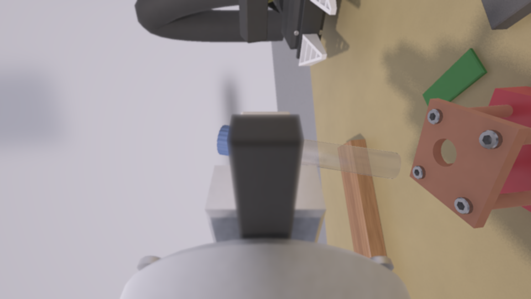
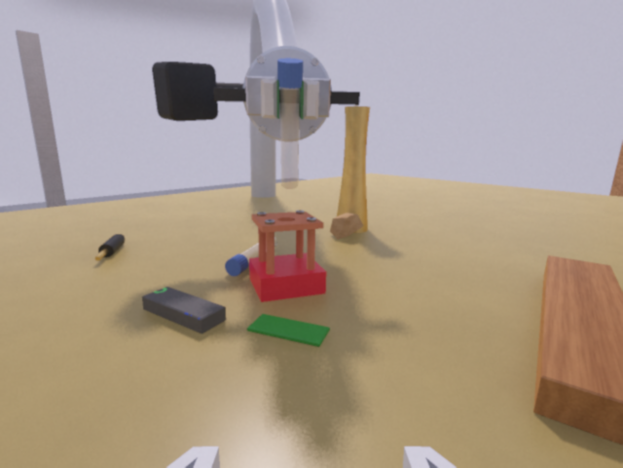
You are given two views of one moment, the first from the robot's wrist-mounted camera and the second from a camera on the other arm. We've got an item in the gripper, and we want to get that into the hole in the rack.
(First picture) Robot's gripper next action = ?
Tilt the item's back end 15° toward the bottom of the picture and 14° to the near side, pivoting on its leading end. Move the item 3.3 mm toward the top of the picture. Then guide it straight in.
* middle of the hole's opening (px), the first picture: (443, 152)
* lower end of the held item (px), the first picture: (396, 166)
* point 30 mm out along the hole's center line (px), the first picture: (369, 159)
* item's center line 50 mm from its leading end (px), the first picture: (264, 146)
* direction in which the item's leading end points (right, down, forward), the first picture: [0.98, 0.15, -0.16]
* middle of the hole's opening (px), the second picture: (286, 219)
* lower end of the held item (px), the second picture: (289, 185)
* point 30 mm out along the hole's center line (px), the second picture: (286, 168)
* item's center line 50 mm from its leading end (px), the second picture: (290, 98)
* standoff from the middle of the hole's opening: 20.0 mm
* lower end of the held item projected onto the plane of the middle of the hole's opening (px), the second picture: (289, 218)
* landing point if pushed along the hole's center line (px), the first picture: (445, 161)

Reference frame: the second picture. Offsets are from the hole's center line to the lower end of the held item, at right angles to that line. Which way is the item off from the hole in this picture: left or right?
right

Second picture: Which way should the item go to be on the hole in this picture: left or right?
left
